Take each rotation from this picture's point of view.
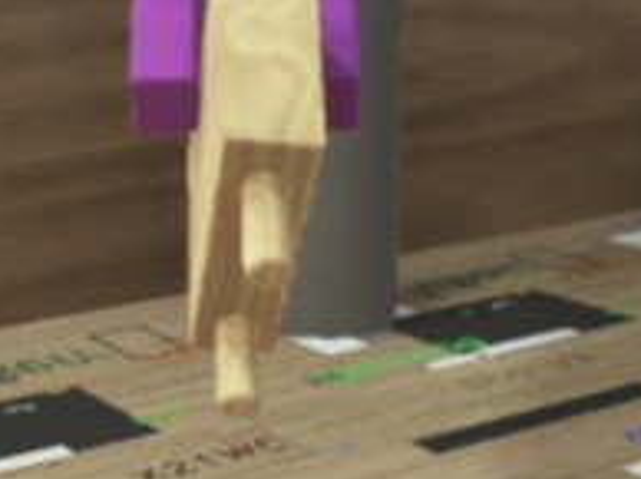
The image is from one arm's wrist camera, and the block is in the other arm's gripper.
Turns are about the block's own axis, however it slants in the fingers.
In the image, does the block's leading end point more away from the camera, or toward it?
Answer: Toward
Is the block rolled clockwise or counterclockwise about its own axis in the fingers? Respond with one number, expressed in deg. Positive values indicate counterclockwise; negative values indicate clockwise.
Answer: -8
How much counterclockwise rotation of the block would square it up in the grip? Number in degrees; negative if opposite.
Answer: 8
